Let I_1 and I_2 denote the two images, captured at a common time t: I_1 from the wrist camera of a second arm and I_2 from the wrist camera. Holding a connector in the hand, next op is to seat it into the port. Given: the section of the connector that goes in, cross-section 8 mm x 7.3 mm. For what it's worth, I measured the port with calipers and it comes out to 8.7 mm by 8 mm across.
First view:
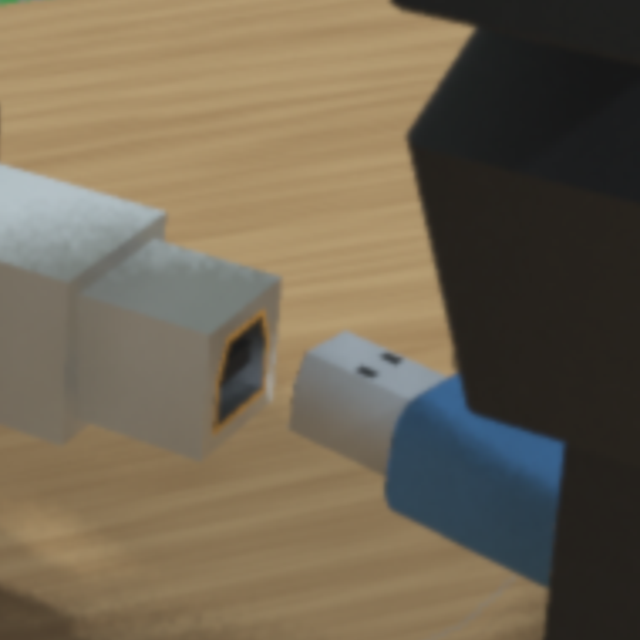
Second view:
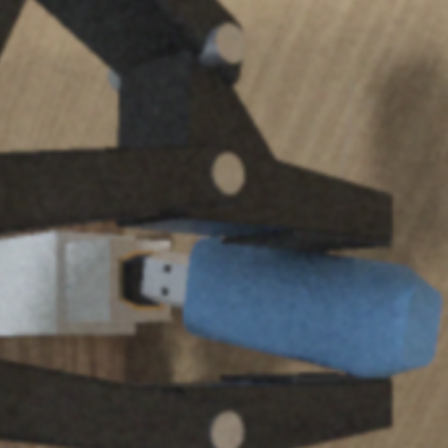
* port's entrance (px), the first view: x=242, y=368
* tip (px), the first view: x=319, y=376
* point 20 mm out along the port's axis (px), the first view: x=454, y=436
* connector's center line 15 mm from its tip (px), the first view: x=466, y=446
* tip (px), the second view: x=160, y=276
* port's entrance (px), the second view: x=140, y=280
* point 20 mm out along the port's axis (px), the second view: x=220, y=274
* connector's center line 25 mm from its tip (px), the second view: x=272, y=298
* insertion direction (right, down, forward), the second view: [-0.75, 0.00, 0.66]
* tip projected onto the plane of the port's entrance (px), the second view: x=133, y=278
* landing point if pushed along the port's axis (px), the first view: x=244, y=353
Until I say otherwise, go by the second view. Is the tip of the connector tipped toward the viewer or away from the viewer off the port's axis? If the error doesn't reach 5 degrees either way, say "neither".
neither
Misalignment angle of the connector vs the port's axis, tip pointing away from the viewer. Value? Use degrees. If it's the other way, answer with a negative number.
-1
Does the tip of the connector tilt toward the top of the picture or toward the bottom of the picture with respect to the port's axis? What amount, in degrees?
10 degrees up
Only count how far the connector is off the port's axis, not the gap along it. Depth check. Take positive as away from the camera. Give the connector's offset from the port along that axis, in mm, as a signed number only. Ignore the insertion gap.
-1
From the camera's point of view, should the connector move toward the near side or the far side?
Toward the far side.
